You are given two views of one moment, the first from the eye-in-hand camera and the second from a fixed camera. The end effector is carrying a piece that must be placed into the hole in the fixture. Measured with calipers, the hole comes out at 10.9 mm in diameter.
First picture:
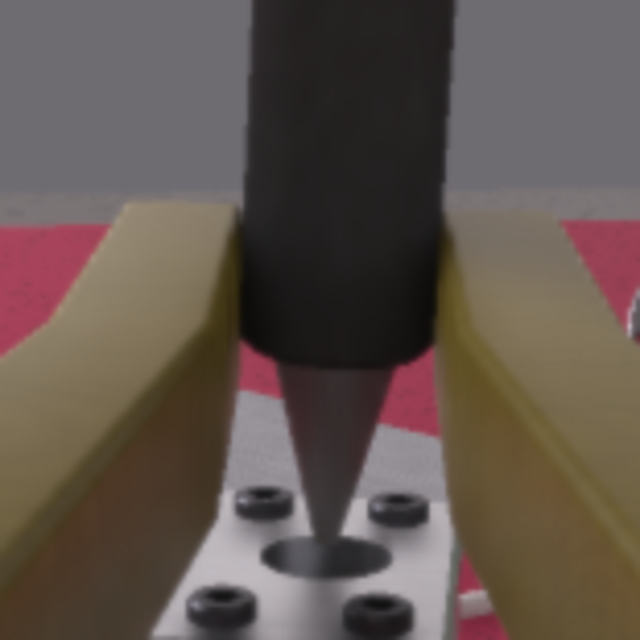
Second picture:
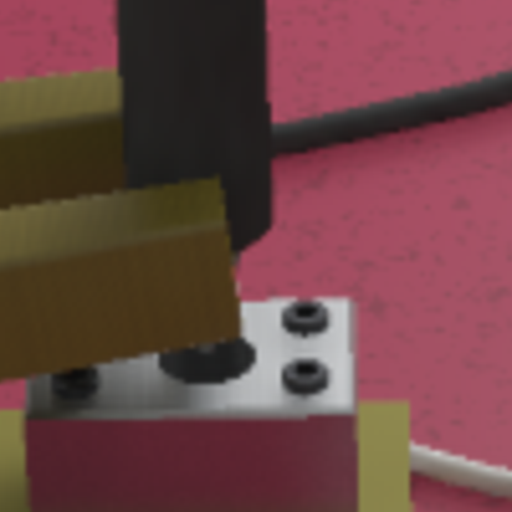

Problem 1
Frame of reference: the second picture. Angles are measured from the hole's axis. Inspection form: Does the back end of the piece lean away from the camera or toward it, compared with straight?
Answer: The back end leans 2° toward the camera.
